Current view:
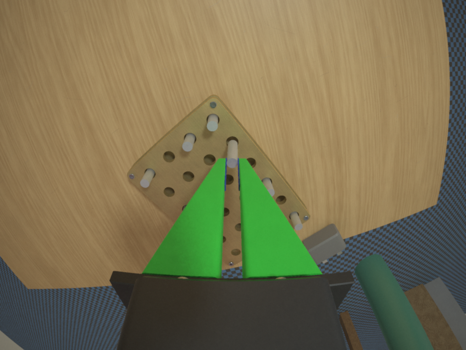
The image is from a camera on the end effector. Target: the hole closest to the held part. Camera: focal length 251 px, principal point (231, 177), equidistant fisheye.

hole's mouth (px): (232, 142)
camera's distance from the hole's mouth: 21.4 cm
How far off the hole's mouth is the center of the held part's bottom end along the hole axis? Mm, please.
Can't tell exactly at this size: probably 0 to 16 mm. A closer look would settle it.
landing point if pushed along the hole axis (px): (232, 143)
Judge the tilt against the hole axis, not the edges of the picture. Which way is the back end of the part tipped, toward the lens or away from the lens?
Away from the lens
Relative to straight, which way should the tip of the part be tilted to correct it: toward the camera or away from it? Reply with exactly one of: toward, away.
away
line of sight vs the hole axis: 20 degrees
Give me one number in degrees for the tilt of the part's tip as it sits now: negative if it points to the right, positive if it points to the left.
-4°
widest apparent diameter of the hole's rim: 13 px
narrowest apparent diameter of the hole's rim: 12 px
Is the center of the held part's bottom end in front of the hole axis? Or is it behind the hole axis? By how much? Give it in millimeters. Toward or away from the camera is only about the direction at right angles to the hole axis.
1.1 mm behind
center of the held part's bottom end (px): (232, 144)
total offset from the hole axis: 1.1 mm
